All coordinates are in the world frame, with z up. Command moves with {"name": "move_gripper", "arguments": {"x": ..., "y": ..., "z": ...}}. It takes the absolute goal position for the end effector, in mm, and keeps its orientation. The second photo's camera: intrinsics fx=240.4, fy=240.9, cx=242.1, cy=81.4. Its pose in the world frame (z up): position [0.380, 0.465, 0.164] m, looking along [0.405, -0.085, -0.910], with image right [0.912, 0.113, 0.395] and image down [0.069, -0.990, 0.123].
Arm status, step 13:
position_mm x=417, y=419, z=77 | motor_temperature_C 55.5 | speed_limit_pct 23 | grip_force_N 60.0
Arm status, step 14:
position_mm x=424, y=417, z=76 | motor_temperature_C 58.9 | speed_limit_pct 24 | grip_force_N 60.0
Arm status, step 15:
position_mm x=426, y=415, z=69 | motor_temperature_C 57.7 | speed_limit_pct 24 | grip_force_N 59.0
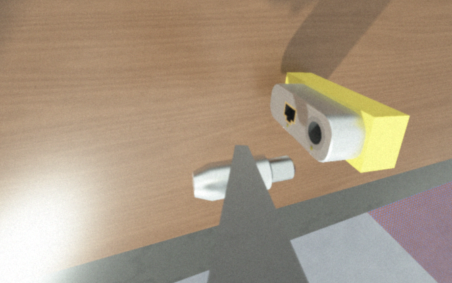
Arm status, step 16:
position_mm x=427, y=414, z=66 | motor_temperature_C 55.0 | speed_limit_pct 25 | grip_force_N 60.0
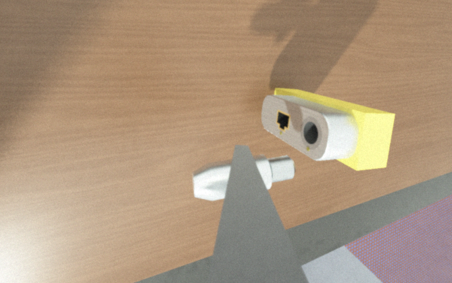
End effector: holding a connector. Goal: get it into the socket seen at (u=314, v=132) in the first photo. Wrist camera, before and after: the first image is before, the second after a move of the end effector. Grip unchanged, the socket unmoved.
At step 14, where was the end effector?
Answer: x=424, y=417, z=76
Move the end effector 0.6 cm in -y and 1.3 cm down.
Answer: {"name": "move_gripper", "arguments": {"x": 427, "y": 408, "z": 53}}
